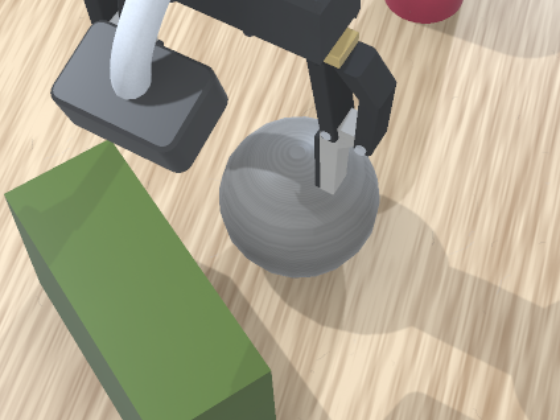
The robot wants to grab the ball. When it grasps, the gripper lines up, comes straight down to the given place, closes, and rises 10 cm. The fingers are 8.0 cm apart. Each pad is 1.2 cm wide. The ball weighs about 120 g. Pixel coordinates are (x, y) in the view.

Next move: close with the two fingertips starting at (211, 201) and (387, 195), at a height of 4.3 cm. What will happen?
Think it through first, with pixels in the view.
Way in: clear.
The fingers overlap it by 3.0 cm from their tips.
Width at the pads: 7.0 cm
Once gripped, the pads press on it about 10° from head-on.
Weight: about 120 g
Center of mass: (299, 196), 0.5 cm horizontally from the middle of where it's gripped
The pads can hold that.
Answer: It's held firmly, and lifts cleanly.
